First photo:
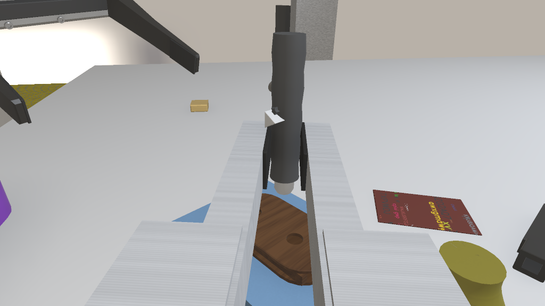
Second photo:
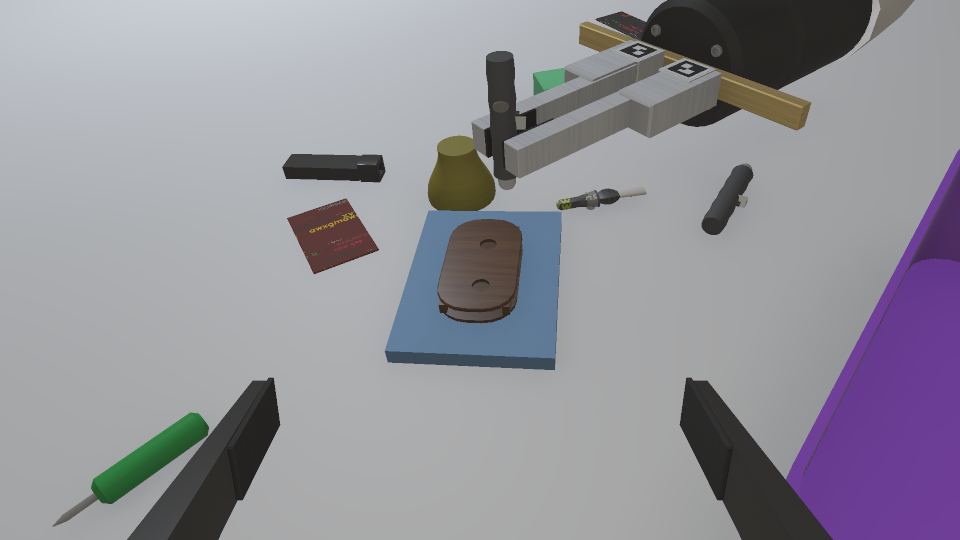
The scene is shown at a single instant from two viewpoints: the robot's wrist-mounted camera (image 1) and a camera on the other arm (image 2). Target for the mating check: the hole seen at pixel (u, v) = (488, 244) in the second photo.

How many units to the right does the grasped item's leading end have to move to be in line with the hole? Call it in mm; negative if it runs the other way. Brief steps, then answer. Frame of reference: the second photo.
Tip at [507, 186], hole at [488, 244]
Gap along the axis ≈ 29.9 mm
Pushed straight in, it lands at [510, 242]
Its miss has a component of 22.7 px to the right
Scale that way ≈ 2.25 px/mm
Offset = 22.7 / 2.25 = 10.1 mm
Final answer: -10.1
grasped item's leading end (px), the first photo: [283, 190]
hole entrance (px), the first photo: [294, 238]
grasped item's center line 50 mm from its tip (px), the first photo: [288, 51]
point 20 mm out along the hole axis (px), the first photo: [296, 200]
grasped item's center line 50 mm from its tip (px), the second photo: [500, 69]
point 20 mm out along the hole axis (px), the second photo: [484, 207]
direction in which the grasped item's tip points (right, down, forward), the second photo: [0.08, 0.75, 0.66]
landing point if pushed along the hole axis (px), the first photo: [281, 251]
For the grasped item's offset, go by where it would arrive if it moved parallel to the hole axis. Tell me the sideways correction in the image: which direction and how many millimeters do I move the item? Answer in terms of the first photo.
Right, 5.3 mm
